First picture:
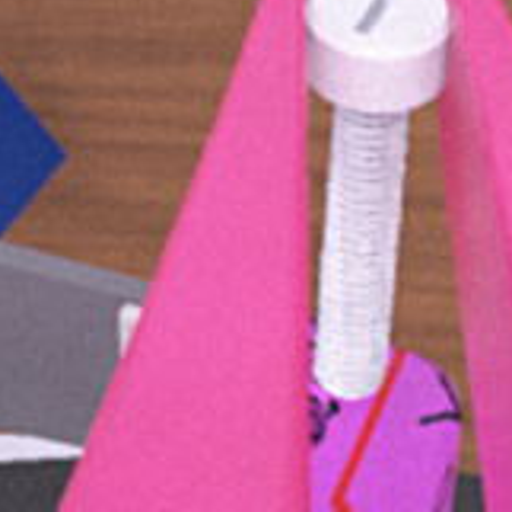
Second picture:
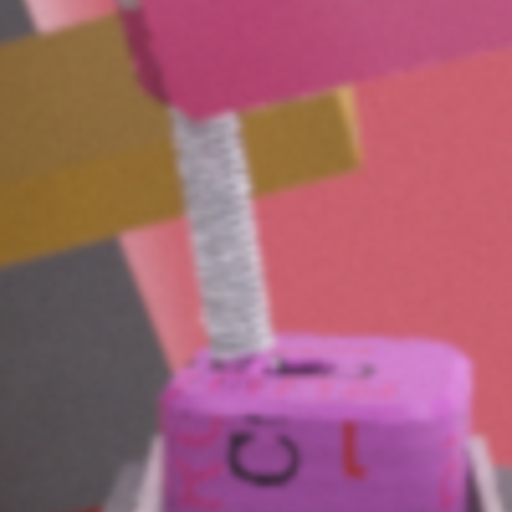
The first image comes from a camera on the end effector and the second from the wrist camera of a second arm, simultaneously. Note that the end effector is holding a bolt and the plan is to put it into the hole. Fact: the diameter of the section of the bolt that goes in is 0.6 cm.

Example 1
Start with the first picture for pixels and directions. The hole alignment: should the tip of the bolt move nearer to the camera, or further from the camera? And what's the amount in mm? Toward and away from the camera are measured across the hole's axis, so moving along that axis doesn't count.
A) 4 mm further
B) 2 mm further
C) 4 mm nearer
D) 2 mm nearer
C

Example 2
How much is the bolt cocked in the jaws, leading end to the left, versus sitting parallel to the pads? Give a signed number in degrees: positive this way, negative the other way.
2

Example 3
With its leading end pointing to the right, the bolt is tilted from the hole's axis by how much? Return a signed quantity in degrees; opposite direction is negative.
-1

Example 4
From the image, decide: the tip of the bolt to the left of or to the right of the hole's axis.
Right

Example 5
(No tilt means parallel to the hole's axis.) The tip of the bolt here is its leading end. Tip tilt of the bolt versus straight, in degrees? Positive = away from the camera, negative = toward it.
-9°

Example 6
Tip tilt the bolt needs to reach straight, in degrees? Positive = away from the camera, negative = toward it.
+9°

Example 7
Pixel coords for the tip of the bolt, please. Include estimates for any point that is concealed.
(349, 372)

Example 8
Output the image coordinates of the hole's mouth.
(290, 416)

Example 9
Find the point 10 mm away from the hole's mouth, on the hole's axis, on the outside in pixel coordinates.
(293, 338)

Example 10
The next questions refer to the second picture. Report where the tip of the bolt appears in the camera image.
(241, 350)

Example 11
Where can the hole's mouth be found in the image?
(295, 366)

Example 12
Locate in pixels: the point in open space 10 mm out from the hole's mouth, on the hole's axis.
(296, 252)

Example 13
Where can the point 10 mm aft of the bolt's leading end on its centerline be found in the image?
(223, 239)

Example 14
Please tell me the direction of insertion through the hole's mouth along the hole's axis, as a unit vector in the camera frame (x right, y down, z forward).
[0.00, 0.99, 0.12]

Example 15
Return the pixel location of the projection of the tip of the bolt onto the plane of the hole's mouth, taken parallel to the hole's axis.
(241, 356)

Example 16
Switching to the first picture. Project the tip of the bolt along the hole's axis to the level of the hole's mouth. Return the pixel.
(349, 376)

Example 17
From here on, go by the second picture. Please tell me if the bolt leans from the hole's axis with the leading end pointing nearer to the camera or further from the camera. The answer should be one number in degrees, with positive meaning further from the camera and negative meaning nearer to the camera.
1
